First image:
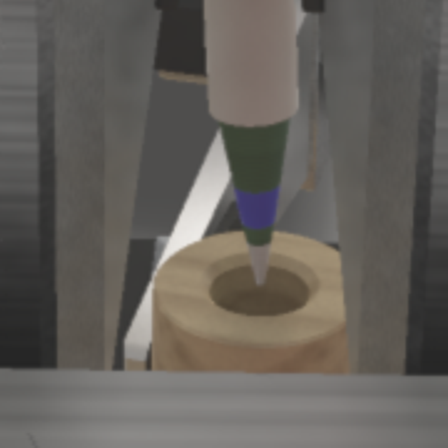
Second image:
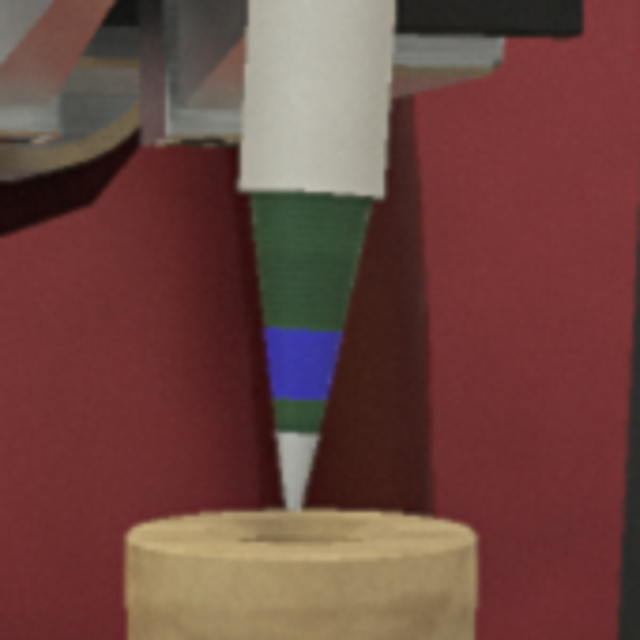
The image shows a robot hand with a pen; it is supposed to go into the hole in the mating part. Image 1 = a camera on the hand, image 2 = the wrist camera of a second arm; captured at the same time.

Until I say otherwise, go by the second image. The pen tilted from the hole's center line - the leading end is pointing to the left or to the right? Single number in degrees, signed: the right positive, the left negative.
-3
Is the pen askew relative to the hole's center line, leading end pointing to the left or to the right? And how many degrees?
left, 3 degrees
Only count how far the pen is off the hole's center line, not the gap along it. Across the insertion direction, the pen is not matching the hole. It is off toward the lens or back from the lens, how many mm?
Back from the lens, 2 mm.
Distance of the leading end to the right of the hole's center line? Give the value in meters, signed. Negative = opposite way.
-0.001
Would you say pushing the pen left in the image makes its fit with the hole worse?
Yes
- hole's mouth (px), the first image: (259, 282)
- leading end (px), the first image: (260, 282)
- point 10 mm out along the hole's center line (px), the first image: (261, 210)
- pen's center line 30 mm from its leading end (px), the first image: (251, 57)
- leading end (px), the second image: (293, 509)
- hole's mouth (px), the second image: (301, 530)
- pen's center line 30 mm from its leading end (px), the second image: (316, 106)
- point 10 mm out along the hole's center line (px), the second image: (301, 399)
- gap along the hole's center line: 0.001 m
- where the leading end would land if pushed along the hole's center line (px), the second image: (293, 527)
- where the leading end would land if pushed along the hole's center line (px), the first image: (260, 292)
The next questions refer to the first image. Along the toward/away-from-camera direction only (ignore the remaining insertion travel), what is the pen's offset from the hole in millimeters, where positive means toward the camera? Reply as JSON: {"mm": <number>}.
{"mm": 2}
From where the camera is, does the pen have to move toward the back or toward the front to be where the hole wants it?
back
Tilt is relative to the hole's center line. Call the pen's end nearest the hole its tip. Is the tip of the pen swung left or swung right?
It's swung right.
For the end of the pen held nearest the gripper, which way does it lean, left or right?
left
